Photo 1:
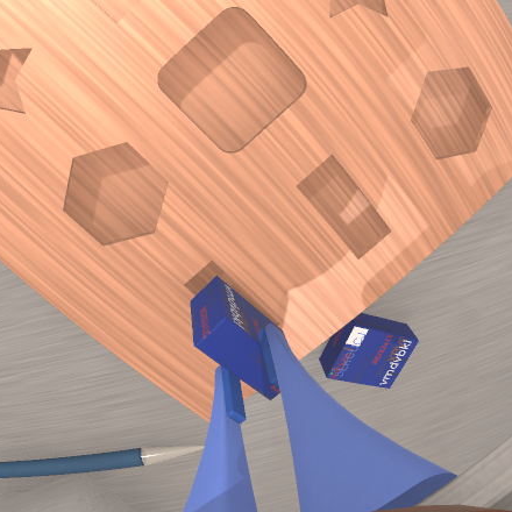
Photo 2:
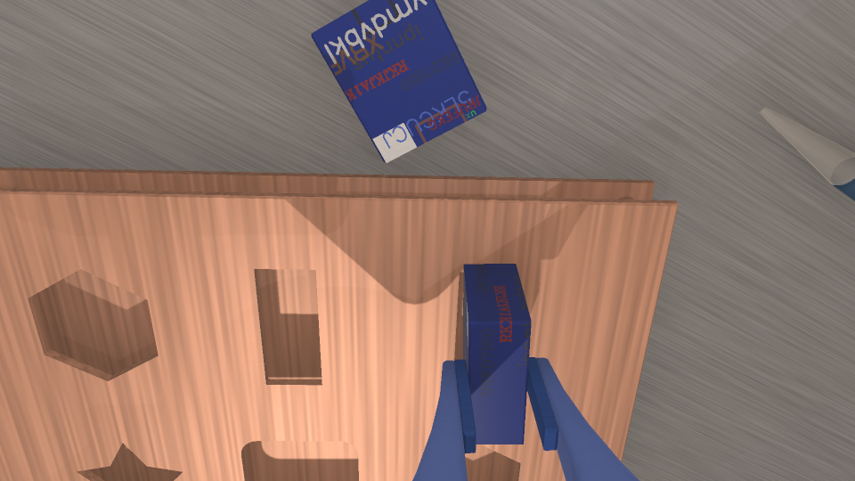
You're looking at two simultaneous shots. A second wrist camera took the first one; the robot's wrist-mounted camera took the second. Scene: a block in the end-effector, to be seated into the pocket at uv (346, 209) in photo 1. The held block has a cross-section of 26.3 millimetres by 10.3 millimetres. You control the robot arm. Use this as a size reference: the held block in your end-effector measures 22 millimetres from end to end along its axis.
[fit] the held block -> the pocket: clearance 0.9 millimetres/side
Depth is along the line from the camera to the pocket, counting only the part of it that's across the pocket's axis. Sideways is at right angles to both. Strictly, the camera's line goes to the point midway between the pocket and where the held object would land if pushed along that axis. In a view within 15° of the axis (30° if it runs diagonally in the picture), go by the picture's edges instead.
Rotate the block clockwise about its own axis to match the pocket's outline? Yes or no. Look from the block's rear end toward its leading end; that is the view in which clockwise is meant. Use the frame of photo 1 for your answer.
Yes
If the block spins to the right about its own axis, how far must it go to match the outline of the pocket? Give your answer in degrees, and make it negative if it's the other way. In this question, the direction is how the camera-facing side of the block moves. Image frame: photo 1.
2.8
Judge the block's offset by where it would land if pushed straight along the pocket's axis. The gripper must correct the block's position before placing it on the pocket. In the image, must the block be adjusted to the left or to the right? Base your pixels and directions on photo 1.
To the right
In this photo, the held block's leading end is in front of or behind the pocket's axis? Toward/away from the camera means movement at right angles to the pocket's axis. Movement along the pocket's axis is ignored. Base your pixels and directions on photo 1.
Behind
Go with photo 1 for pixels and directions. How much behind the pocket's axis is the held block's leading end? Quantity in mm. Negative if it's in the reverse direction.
13.9
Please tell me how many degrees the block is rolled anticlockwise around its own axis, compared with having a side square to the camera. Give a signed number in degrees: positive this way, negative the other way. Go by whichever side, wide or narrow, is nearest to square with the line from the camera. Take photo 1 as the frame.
31.8
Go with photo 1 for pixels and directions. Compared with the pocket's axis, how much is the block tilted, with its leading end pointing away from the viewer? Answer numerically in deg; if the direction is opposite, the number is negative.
0.6
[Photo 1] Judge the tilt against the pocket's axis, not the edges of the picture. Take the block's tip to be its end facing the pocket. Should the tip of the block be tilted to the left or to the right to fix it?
The tip should be tilted to the right.
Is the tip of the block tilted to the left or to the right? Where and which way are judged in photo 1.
The tip is tilted to the left.
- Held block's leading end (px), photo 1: (237,315)
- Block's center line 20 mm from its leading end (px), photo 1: (249,358)
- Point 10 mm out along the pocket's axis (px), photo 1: (360,223)
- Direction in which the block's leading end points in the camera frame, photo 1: [-0.06, -0.39, 0.92]
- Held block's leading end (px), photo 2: (488,320)
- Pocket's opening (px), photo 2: (289,329)
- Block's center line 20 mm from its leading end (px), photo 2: (496,381)
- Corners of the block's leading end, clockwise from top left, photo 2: (463,263), (515,262), (510,372), (462,372)
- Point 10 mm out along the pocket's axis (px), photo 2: (279,358)
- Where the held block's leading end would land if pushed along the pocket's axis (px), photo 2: (487,319)
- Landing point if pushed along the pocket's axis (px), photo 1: (237,315)
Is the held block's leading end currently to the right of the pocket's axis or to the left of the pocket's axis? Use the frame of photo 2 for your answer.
Right
